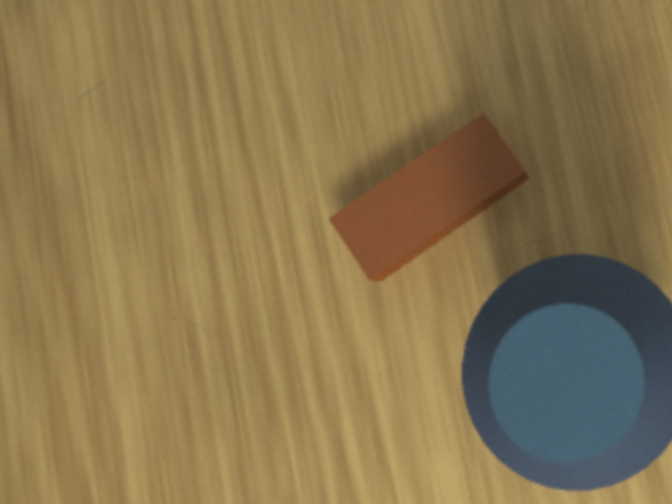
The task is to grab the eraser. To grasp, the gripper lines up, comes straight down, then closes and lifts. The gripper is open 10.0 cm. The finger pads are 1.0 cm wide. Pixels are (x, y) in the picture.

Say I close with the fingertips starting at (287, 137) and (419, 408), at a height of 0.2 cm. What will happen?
A finger catches its edge, and pushes it aside.
